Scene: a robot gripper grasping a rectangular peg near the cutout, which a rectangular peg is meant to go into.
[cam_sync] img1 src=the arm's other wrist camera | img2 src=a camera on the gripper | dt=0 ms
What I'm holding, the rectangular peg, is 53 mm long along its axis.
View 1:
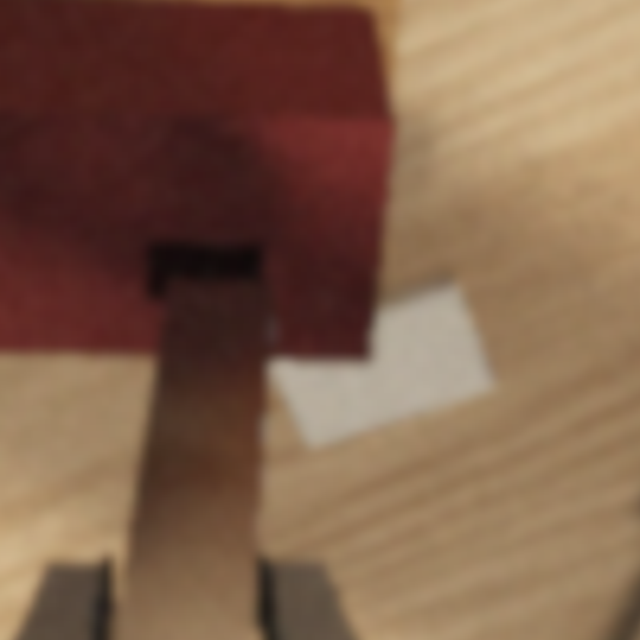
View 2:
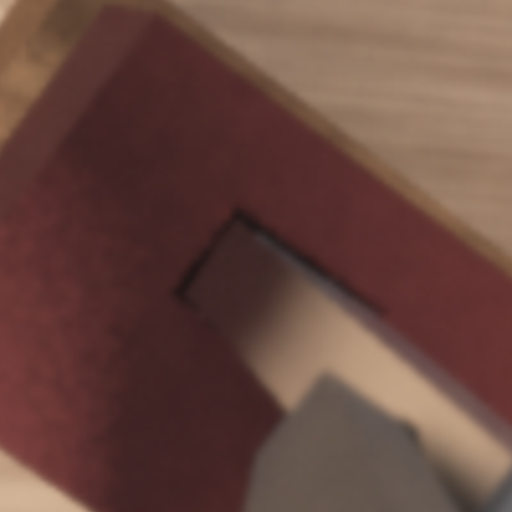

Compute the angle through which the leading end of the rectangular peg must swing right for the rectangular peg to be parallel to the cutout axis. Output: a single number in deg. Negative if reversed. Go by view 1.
-4

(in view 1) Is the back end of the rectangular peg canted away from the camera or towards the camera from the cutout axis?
towards

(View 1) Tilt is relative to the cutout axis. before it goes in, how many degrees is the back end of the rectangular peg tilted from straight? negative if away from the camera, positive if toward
+2°

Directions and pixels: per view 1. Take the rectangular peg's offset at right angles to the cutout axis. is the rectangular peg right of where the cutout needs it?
yes

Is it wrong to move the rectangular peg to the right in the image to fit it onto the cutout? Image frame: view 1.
Yes

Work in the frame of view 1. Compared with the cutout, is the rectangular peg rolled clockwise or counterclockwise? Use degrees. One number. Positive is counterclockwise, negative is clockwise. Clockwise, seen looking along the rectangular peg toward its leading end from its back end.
2

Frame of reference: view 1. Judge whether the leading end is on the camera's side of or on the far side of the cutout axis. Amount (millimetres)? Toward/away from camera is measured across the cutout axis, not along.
far side, 0.1 mm

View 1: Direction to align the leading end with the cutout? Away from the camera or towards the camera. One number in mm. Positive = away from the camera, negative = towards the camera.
-0.1
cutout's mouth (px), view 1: x=206, y=274
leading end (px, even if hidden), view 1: x=222, y=303
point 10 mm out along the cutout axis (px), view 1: x=206, y=332
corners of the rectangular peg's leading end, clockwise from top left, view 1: x=174, y=281, x=270, y=285, x=269, y=324, x=174, y=321
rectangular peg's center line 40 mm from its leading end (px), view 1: x=191, y=574
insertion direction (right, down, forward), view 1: [0.01, -0.62, 0.79]
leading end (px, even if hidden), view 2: x=275, y=300
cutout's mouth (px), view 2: x=278, y=303
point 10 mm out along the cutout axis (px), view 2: x=311, y=328
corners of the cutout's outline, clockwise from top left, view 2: x=238, y=206, x=382, y=312, x=319, y=399, x=173, y=294
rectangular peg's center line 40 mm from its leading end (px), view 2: x=480, y=493
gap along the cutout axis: 4.9 mm
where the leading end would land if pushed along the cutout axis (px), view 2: x=260, y=288
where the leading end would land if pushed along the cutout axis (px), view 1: x=221, y=275

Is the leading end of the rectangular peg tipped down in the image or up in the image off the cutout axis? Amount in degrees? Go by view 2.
up, 4°
